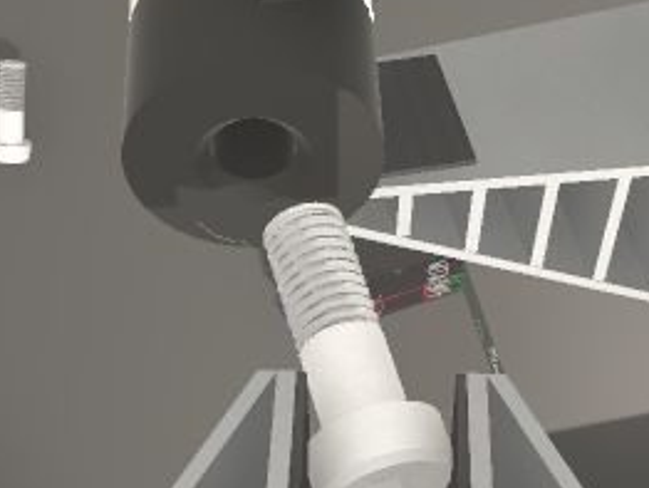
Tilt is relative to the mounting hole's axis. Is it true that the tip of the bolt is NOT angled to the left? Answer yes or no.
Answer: no
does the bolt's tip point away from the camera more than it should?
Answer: no
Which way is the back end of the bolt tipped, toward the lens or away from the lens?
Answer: Away from the lens
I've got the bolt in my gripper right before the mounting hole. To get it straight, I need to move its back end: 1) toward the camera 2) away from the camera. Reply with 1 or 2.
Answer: 1
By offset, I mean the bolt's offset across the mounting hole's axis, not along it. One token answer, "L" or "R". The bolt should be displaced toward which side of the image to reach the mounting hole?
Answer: L
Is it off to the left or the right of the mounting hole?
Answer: right
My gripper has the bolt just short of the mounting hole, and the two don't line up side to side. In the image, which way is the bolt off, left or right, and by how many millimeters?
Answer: Right, 4.5 mm
